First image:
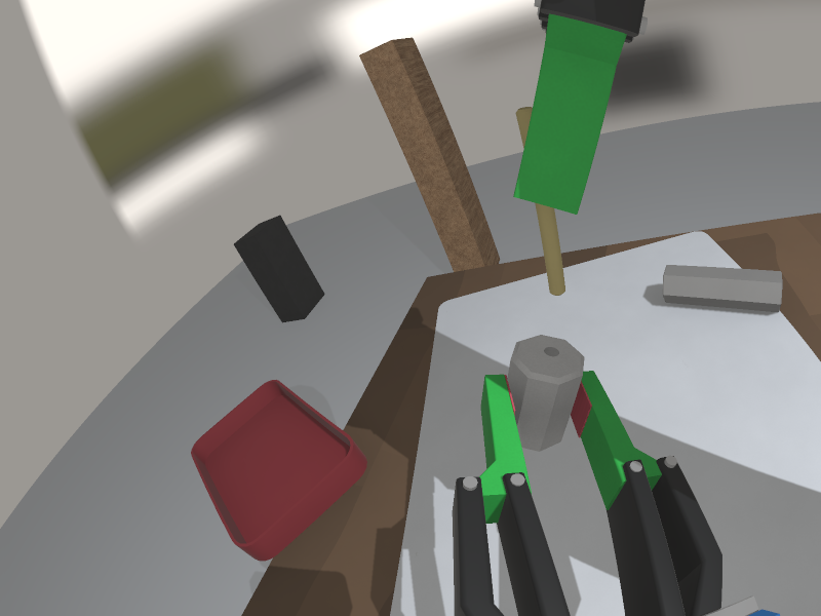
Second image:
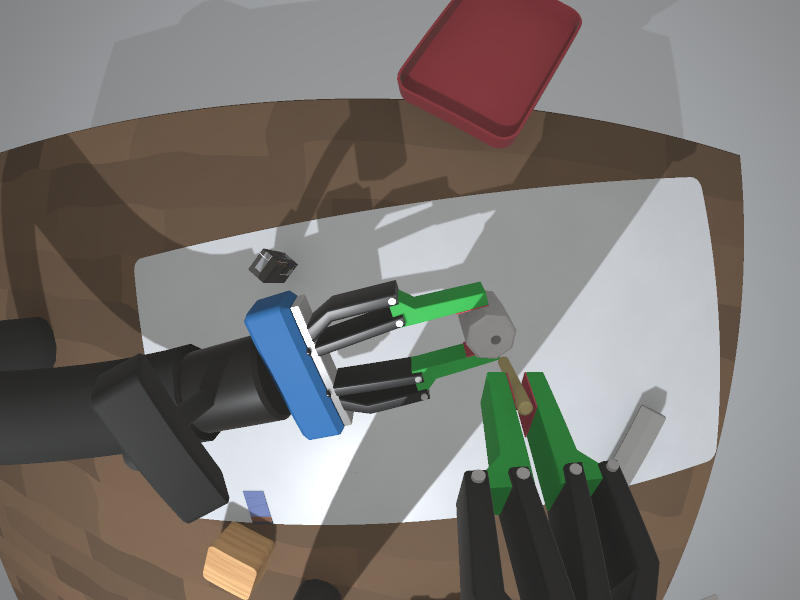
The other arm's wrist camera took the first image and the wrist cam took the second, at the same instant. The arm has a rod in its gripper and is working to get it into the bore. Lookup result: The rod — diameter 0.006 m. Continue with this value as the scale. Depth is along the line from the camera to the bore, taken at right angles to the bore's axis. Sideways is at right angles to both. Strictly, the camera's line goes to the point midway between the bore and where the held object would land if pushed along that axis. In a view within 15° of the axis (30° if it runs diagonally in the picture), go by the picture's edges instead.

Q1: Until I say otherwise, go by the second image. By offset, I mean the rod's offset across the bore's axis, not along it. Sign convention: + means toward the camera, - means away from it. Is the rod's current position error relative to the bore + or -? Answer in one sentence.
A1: The error is +.

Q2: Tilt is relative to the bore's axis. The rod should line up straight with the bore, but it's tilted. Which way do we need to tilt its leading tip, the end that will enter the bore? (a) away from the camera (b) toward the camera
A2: b

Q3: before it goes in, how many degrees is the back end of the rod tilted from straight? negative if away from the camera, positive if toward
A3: +17°

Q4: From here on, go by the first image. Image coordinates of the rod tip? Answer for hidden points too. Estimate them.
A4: (557, 292)

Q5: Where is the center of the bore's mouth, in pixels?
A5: (551, 351)

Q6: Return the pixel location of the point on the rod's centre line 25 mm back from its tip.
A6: (548, 230)

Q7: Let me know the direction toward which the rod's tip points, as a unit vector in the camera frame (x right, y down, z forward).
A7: [0.30, 0.80, 0.53]

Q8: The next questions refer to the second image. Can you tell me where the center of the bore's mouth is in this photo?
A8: (495, 340)

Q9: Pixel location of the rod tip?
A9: (503, 361)

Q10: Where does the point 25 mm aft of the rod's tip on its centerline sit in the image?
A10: (510, 375)

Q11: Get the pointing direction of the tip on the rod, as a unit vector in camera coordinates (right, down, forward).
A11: [0.11, -0.14, 0.98]

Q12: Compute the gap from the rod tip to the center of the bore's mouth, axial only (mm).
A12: 27.7

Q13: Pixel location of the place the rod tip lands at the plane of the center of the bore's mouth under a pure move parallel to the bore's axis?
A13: (493, 336)

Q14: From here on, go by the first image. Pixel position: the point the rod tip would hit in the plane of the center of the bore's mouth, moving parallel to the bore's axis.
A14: (545, 353)

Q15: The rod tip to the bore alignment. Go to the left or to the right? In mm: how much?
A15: 2.2 mm right

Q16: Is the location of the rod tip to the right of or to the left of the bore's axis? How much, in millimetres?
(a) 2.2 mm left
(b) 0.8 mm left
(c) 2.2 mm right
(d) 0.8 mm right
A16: a
